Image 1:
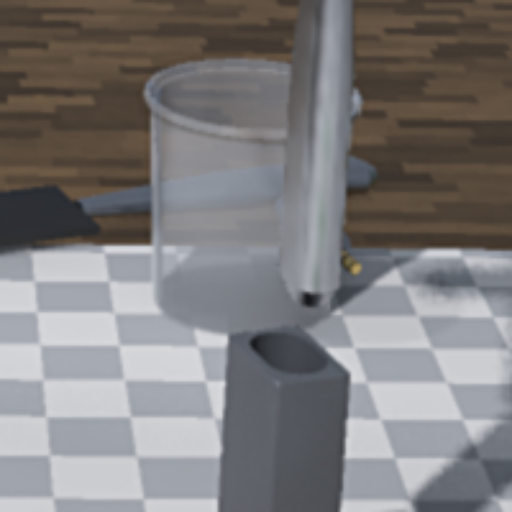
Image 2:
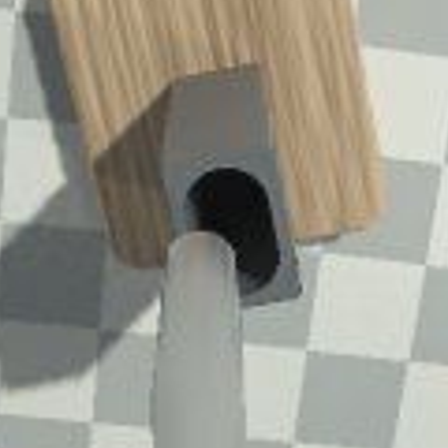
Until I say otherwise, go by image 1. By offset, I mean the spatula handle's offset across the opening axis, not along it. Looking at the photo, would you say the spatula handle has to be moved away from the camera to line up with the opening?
No
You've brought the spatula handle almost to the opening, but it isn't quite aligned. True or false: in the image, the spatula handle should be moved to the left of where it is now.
True
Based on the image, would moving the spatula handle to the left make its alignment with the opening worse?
No
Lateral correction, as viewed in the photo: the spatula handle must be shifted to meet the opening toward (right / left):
Left
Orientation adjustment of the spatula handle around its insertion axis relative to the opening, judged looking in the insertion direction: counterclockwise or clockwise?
counterclockwise
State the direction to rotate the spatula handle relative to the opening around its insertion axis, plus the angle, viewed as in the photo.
counterclockwise, 4°
